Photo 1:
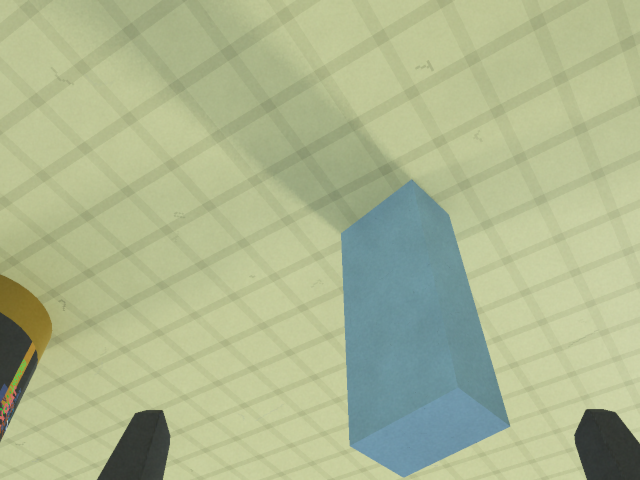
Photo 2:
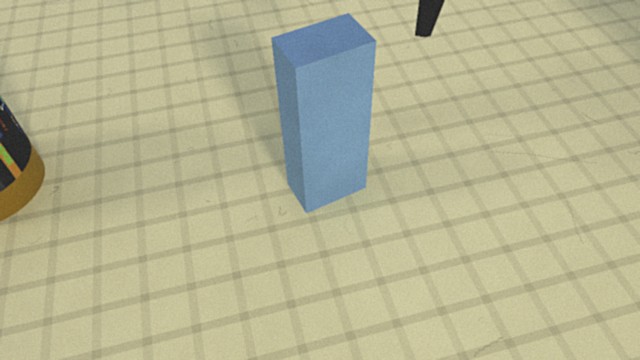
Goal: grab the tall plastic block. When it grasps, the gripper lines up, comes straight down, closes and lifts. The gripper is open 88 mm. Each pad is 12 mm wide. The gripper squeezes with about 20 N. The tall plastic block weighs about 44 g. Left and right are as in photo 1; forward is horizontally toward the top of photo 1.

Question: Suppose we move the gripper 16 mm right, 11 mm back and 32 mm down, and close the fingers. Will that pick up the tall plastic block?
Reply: Yes.

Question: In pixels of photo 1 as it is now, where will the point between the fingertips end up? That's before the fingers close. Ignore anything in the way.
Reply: [420, 346]

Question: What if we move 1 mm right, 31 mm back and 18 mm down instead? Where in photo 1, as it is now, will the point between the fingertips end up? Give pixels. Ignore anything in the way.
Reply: [364, 432]

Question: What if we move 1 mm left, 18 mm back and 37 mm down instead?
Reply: [356, 348]
